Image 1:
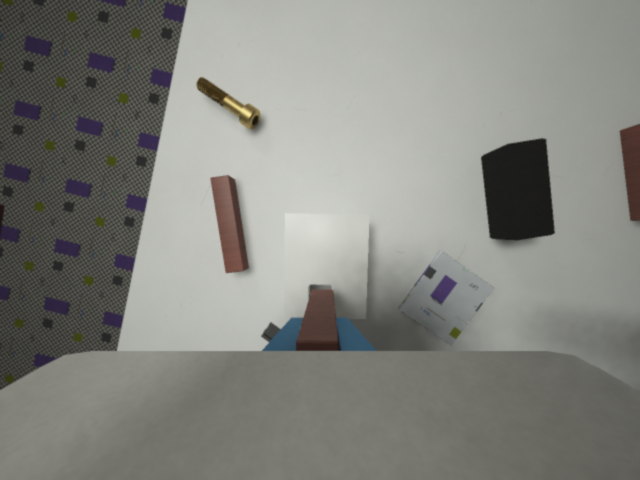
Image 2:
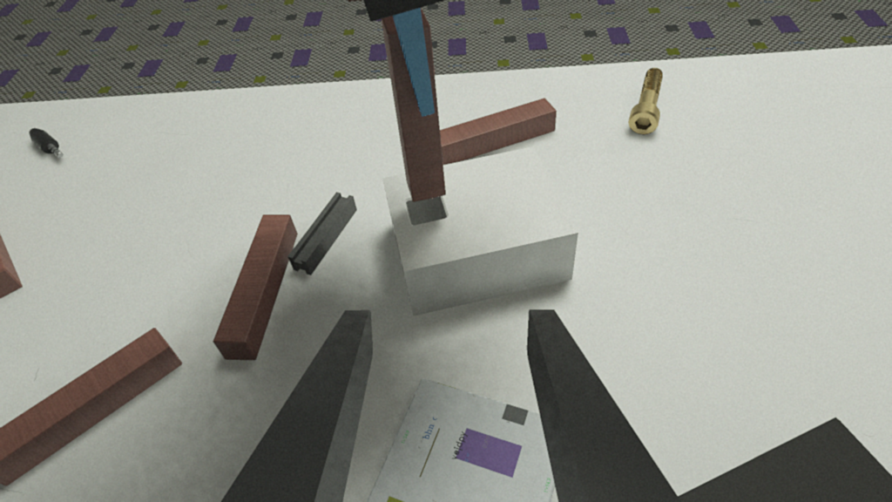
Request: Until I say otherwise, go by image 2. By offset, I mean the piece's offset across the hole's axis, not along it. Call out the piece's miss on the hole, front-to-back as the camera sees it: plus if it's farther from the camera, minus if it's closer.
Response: -1.1 mm
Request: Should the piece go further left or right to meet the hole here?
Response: left
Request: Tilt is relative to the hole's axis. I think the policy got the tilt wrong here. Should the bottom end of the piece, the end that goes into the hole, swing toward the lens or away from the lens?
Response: away
